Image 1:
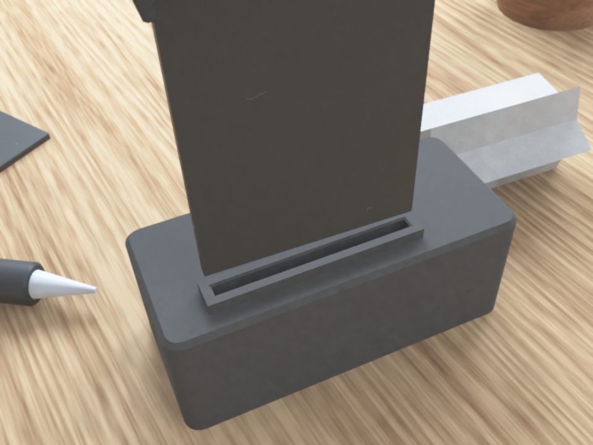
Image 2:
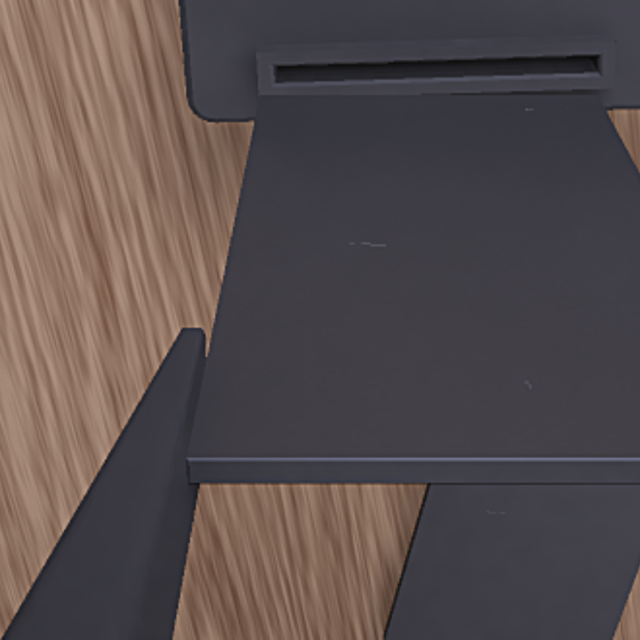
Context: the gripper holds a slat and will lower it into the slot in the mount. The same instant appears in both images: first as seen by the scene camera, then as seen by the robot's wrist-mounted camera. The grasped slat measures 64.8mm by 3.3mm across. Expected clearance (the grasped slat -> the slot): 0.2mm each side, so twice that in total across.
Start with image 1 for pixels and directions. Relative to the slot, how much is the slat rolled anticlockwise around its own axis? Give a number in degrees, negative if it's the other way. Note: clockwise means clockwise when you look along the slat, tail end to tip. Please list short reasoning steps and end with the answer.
Across its tip, its midline runs from (203, 272) to (408, 208)
Matched to the slot, that would run from (204, 275) to (407, 205)
So it's rolled about 2° clockwise
=> -2
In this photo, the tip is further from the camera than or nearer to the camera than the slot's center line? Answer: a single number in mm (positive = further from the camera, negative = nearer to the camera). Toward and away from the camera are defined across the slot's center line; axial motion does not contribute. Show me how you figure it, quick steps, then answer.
Image 1: tip at (310, 239), slot at (313, 254)
Image 2: tip at (428, 103), slot at (436, 70)
Let g be the gap along the axis, d the offset away from image 1's camera, and s the offset to the right in image 1
s ≈ -1.0 mm
In image 1 it looks 4.5 mm out along the axis: 0.68 g + 0.73 d = 4.5
In image 2 it looks 5.8 mm out along the axis: 0.38 g - 0.78 d + 0.5 s = 5.8
Solving: g = 10.0 mm, d = -3.2 mm
=> -3.2
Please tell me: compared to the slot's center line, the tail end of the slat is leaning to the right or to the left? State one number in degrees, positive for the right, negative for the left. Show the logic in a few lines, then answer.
Tip at (310, 239)
50 mm back along its center line: (305, 93)
If it were straight, that would be at (305, 93)
The difference has a component of 0.0 px to the left
At about 4.18 px/mm, that's 0.0 / 4.18 = 0.0 mm
Its tail end leans asin(0.0 / 50) = 0° that way
=> 0
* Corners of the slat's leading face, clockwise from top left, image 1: (201, 268), (406, 204), (411, 211), (204, 277)
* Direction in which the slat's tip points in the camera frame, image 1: [0.04, 0.71, 0.70]
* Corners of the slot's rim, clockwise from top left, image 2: (273, 67), (599, 56), (598, 73), (274, 84)
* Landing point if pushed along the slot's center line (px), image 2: (425, 82)
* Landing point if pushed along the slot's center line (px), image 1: (310, 262)
